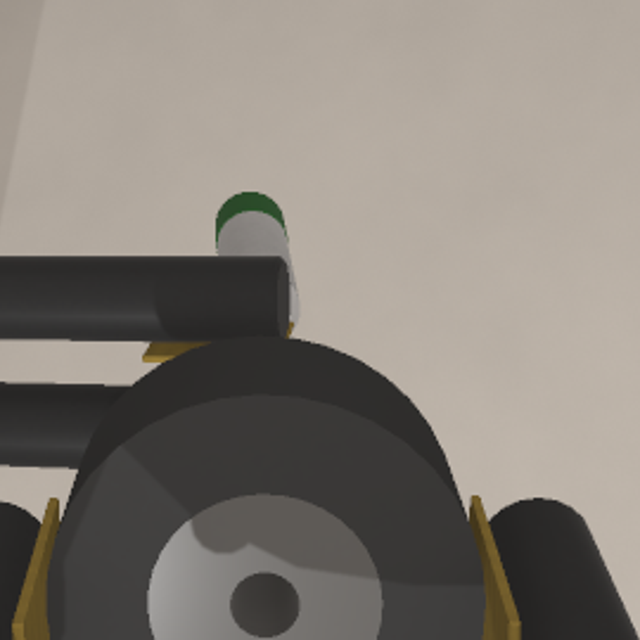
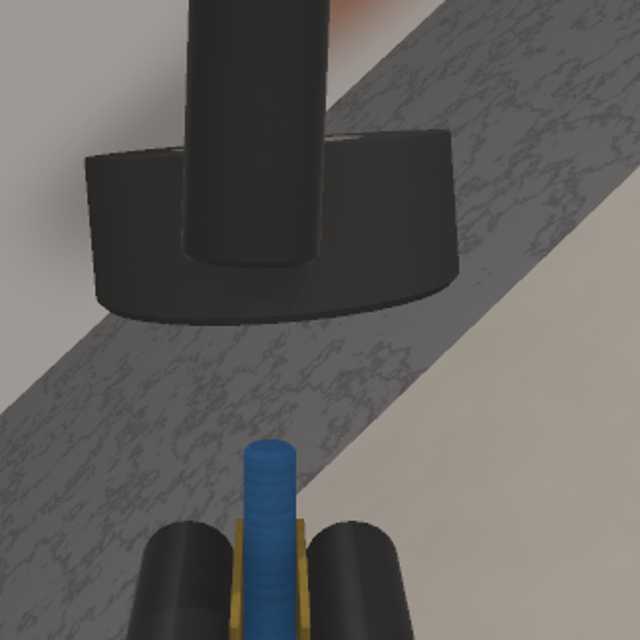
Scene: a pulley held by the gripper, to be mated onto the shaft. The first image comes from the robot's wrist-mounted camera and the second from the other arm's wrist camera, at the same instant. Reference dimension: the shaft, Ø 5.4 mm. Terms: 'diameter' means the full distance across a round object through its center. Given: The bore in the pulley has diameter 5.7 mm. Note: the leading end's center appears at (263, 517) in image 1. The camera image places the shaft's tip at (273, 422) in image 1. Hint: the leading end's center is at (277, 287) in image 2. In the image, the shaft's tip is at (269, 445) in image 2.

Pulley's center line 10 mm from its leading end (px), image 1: (264, 575)
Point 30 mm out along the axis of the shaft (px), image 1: (294, 598)
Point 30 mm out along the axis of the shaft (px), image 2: (268, 152)
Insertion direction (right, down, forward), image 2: [0.00, 1.00, 0.02]
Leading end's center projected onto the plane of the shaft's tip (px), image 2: (278, 450)
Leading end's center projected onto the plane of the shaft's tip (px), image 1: (256, 431)
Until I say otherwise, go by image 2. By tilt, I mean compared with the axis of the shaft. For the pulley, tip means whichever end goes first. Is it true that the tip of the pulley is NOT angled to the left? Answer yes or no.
yes
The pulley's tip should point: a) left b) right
a
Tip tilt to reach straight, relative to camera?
2° toward the camera.
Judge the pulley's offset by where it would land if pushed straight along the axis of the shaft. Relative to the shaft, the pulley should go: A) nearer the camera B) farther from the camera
B
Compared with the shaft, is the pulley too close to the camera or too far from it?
Too close
